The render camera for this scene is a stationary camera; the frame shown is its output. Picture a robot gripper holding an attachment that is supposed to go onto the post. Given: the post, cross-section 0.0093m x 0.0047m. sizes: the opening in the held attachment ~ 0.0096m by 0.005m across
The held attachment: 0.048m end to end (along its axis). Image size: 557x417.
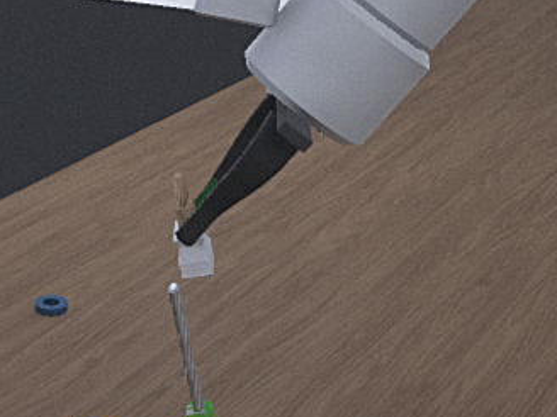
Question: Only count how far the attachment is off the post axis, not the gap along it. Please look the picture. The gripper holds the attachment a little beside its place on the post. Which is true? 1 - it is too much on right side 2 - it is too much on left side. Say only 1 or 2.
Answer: 1
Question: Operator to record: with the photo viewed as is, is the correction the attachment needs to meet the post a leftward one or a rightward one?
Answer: Leftward
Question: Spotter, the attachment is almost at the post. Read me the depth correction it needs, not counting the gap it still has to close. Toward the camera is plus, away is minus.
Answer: +12.0 mm
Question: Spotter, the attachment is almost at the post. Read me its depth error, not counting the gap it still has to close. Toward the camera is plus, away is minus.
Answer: -12.0 mm
